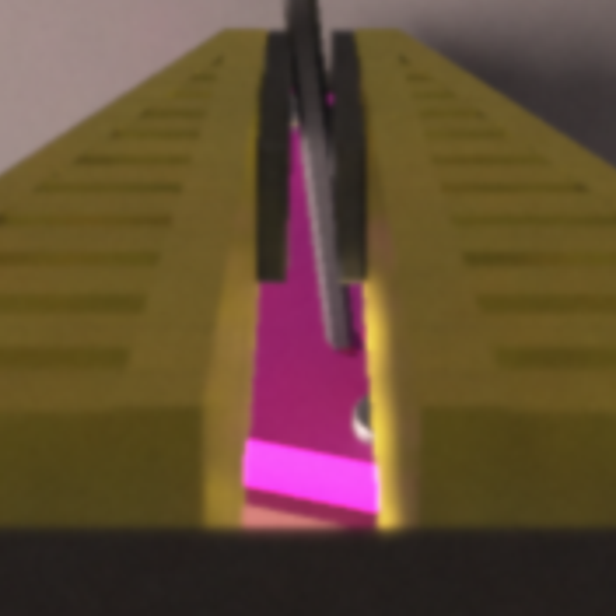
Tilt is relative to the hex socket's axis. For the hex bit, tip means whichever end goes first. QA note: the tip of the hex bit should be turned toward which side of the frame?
Left
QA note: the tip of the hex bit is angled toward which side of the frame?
Right
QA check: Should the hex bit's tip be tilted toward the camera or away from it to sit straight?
The tip should be tilted 2° toward the camera.
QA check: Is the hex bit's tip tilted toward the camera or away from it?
The tip is tilted 2° away from the camera.
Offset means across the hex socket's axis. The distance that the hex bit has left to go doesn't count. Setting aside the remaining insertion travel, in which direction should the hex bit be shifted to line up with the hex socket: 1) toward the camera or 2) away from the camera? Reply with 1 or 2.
2
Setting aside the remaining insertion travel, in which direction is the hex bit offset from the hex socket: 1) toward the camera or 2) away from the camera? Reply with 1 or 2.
1
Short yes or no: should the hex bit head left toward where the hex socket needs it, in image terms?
No
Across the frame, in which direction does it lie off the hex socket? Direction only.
left
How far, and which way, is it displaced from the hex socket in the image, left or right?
0.9 mm left
